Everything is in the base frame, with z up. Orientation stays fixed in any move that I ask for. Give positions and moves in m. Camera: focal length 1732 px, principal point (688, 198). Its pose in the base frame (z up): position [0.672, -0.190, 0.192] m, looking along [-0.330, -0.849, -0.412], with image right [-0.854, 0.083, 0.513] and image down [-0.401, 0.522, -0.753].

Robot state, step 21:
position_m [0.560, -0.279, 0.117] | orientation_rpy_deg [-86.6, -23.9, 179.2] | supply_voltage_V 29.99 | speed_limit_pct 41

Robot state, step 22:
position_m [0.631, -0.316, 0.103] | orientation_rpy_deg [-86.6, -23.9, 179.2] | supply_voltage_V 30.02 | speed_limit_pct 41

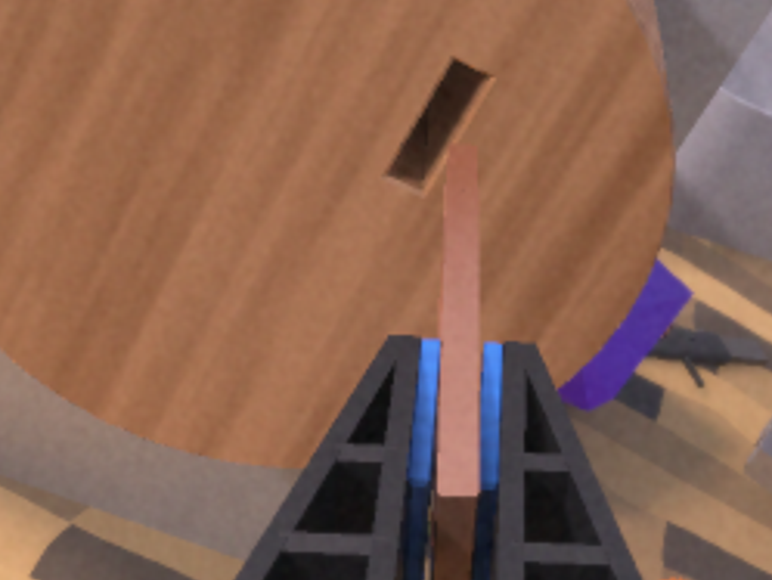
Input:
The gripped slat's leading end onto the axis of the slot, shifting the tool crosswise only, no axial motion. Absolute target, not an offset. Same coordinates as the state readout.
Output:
[0.634, -0.316, 0.101]
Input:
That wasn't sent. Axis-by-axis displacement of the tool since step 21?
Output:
[0.071, -0.037, -0.014]
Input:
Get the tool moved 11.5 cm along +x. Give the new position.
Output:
[0.746, -0.316, 0.103]
